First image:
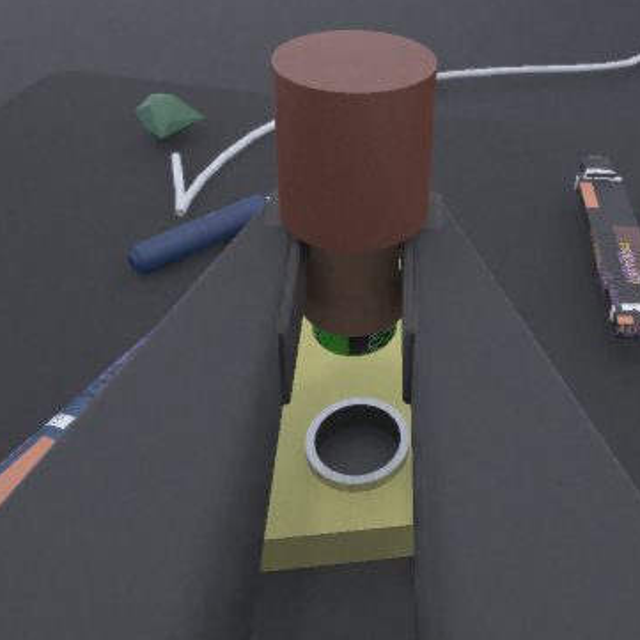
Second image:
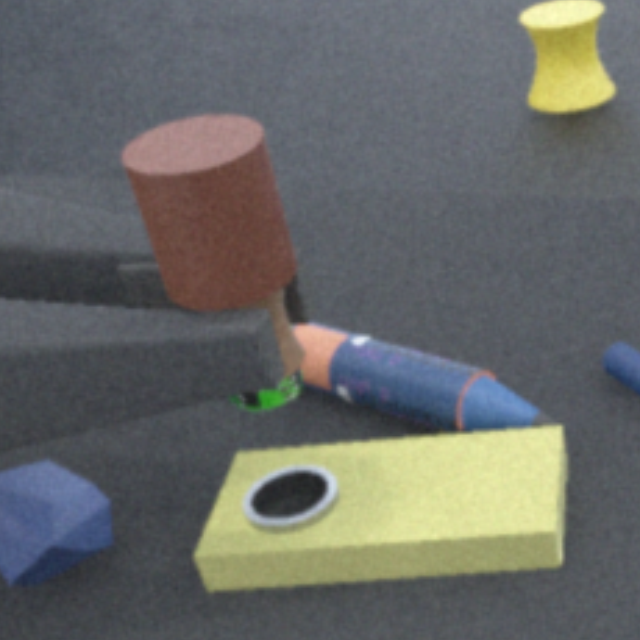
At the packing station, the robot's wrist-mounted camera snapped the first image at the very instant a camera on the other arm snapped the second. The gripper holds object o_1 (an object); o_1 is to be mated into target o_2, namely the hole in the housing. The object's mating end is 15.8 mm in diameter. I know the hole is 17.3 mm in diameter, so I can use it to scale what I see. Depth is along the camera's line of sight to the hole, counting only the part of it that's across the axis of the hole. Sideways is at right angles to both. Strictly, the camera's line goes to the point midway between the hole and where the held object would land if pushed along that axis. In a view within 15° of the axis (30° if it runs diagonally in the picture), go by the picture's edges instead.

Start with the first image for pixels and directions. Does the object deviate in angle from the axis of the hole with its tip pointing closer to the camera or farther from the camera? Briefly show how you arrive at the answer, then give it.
If it were straight, the object would be seen about 46° from end-on
It's seen about 48° from end-on
Its top leans 48 - 46 = 2° farther from the camera, so its tip points closer to the camera
Answer: closer
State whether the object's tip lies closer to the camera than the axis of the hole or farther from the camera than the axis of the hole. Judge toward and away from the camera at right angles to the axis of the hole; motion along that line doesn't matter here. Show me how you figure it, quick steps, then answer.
The first image: tip at (354,327), hole at (357,438)
The second image: tip at (265,388), hole at (289,494)
Let g be the gap along the axis, d the offset away from the first image's camera, and s the offset to the right in the first image
s ≈ 0.2 mm
In the first image it looks 19.2 mm out along the axis: 0.62 g + 0.78 d = 19.2
In the second image it looks 22.2 mm out along the axis: 0.82 g - 0.23 d - 0.53 s = 22.2
Solving: g = 27.9 mm, d = 2.4 mm
Answer: farther
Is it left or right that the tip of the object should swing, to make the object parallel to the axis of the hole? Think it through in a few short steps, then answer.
Tip at (354,327)
50 mm back along its center line: (355,77)
If it were straight, that would be at (345,83)
The difference has a component of 10.2 px right
At about 6.65 px/mm, that's 10.2 / 6.65 = 1.5 mm
Its top leans asin(1.5 / 50) = 2° that way, so its tip points left
Answer: right
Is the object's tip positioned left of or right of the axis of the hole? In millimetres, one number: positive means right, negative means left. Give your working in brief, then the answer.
Tip at (354,327), hole at (357,438)
Gap along the axis ≈ 27.8 mm
Pushed straight in, it lands at (358,428)
Its miss has a component of 1.1 px right
Scale that way ≈ 4.99 px/mm
Offset = 1.1 / 4.99 = 0.2 mm
Answer: 0.2
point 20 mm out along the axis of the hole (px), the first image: (354,367)
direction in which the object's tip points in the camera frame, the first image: [-0.06, 0.87, 0.49]
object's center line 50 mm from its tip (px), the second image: (198,159)
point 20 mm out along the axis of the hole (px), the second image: (265,419)
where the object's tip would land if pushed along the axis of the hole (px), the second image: (300,494)
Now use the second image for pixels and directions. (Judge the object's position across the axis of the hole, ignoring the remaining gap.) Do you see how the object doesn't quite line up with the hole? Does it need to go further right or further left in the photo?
It needs to go further left.
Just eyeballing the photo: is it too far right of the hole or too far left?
It's too far right.
